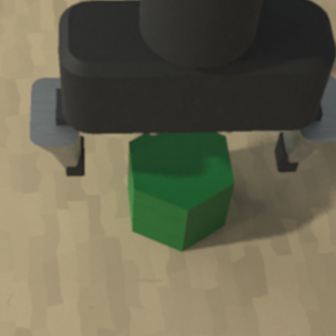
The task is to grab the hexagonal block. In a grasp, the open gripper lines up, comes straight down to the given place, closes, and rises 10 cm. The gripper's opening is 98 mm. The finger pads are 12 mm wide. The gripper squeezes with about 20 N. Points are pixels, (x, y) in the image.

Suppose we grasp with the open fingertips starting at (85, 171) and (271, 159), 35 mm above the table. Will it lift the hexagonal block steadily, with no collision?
Yes.
